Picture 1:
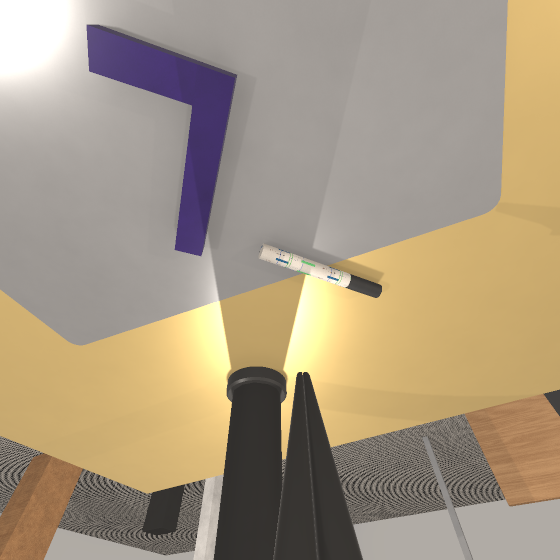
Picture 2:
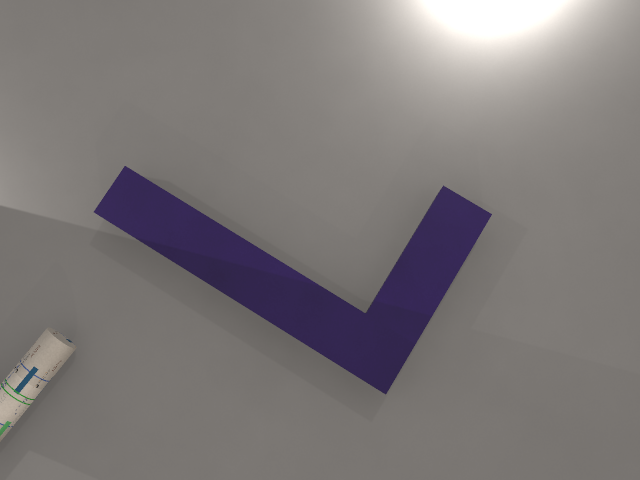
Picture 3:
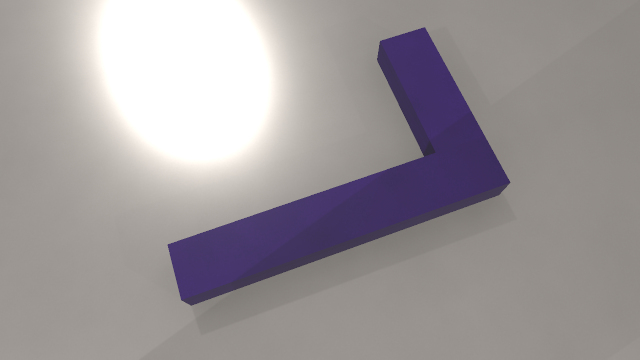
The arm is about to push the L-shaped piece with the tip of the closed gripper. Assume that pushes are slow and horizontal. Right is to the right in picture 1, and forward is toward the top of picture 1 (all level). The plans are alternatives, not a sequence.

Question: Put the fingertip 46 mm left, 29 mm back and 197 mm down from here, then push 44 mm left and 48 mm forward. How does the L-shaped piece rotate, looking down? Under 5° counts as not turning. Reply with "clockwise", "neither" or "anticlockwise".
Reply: clockwise

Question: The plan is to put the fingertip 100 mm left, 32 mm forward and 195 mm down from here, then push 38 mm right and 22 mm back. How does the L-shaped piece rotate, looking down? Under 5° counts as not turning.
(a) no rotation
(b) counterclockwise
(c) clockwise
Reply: a

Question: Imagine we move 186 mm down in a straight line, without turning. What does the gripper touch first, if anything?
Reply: Nothing

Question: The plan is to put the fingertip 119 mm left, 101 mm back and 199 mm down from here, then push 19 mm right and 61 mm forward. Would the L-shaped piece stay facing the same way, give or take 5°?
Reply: Yes

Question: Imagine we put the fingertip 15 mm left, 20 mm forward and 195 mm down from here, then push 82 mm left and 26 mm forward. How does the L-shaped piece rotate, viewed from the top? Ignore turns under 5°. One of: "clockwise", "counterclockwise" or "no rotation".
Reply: counterclockwise
